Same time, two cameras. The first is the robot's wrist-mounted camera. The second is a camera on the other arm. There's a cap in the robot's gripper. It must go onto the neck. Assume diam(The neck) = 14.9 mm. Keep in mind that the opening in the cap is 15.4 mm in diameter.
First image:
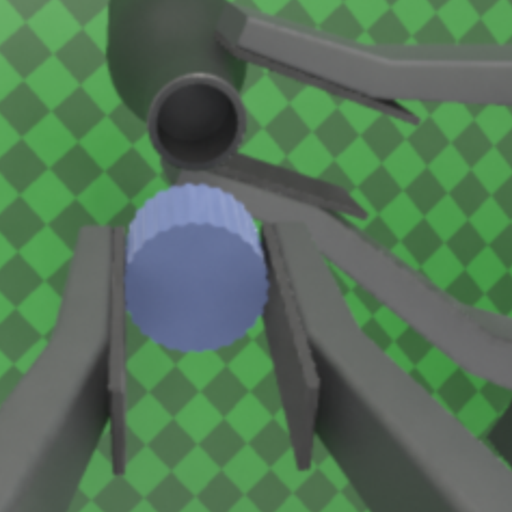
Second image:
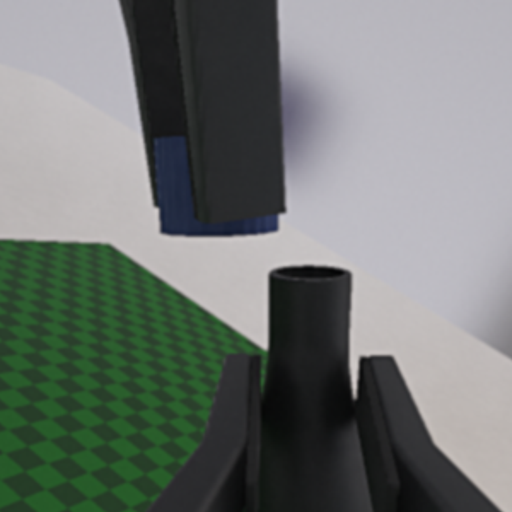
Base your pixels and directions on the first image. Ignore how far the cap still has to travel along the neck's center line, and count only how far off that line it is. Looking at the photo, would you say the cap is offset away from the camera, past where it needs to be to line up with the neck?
Yes
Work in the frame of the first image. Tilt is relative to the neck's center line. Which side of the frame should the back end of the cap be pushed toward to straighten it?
Right
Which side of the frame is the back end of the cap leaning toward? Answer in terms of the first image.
Left
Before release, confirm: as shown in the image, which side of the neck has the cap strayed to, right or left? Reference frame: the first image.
Left
